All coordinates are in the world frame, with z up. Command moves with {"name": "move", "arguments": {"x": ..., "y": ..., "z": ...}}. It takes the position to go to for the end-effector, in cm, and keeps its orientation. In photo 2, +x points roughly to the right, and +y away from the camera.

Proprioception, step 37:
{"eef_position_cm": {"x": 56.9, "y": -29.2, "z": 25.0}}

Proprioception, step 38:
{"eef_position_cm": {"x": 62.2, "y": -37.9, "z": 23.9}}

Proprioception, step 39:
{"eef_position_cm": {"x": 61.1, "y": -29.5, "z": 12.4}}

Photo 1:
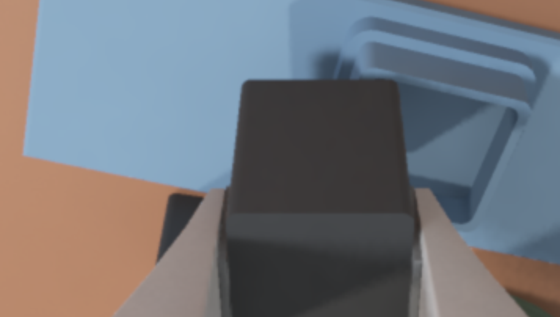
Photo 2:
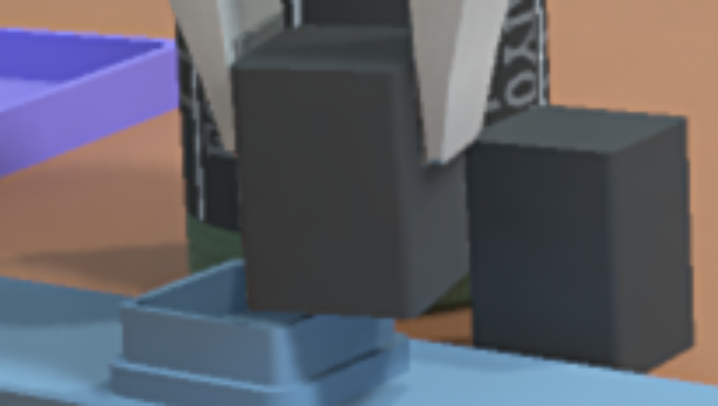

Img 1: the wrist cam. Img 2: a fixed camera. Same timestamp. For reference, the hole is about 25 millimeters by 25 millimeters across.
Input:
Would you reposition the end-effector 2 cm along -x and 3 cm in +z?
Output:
{"name": "move", "arguments": {"x": 59.1, "y": -29.5, "z": 15.4}}
